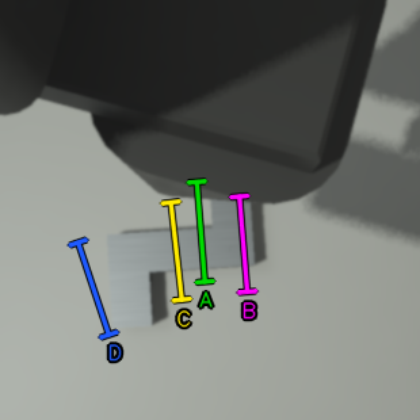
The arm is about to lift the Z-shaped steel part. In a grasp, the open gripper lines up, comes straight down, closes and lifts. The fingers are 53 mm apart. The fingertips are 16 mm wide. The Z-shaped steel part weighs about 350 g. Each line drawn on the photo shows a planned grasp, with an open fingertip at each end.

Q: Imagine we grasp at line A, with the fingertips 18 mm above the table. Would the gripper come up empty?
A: Yes.
